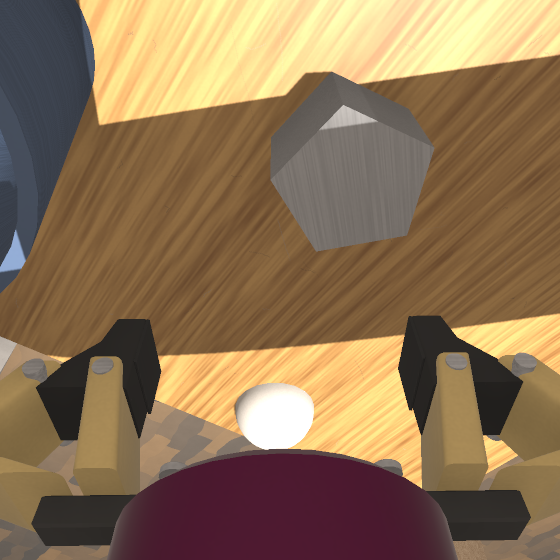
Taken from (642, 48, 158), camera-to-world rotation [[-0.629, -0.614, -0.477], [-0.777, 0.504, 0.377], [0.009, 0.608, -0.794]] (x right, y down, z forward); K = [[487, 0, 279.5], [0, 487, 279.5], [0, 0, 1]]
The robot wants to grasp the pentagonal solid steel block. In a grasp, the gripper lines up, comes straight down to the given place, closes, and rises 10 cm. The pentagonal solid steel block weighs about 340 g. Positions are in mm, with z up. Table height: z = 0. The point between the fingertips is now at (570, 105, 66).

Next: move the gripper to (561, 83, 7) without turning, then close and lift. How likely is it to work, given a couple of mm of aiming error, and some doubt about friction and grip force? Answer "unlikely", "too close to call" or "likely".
too close to call
